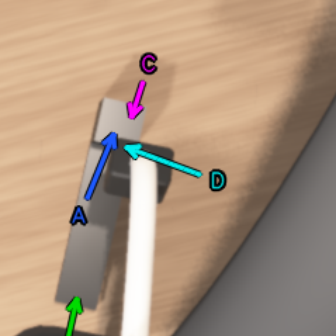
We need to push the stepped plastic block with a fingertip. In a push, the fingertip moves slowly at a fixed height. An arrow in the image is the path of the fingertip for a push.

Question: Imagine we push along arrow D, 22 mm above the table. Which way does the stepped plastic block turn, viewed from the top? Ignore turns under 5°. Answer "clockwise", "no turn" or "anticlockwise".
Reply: anticlockwise
